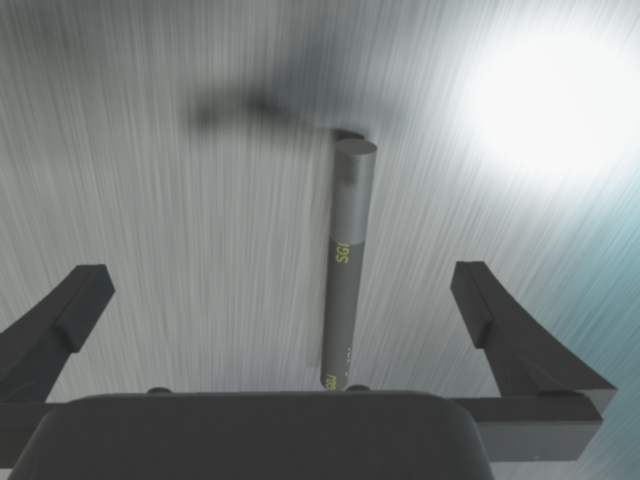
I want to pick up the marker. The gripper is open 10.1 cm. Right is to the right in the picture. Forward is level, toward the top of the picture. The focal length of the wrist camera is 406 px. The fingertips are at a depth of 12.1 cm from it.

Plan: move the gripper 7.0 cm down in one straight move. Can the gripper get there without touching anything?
No.

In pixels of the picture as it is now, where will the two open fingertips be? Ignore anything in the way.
[177, 174] and [407, 173]
